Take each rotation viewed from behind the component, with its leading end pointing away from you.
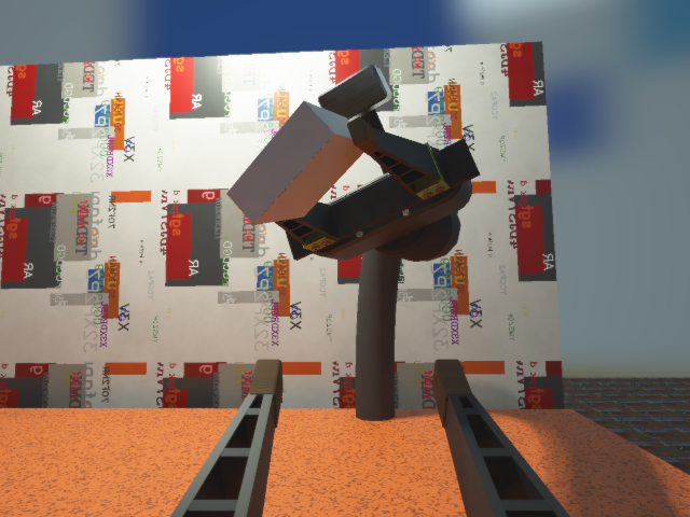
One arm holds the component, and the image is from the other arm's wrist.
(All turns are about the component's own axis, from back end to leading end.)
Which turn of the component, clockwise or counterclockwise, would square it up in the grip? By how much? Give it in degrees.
Counterclockwise, 19°

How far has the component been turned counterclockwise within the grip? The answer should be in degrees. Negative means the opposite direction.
-19
